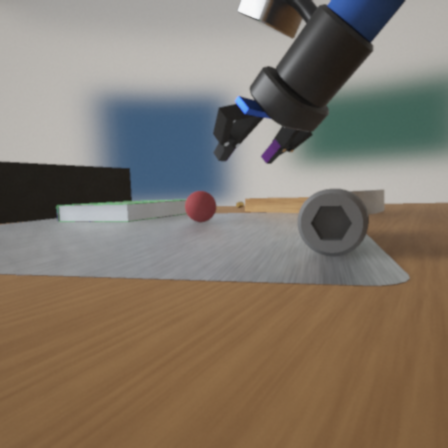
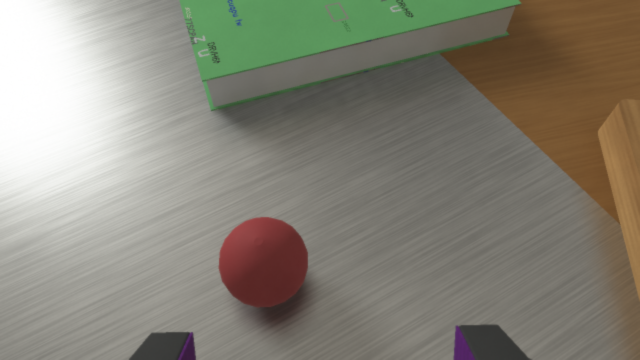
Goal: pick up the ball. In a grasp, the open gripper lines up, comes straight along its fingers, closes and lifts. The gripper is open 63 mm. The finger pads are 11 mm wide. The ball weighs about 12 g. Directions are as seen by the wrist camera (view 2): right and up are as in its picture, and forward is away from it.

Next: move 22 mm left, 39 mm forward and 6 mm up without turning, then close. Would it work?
No

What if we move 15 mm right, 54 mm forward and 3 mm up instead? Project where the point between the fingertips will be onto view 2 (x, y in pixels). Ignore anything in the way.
(364, 285)

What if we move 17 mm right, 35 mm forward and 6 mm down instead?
(377, 328)
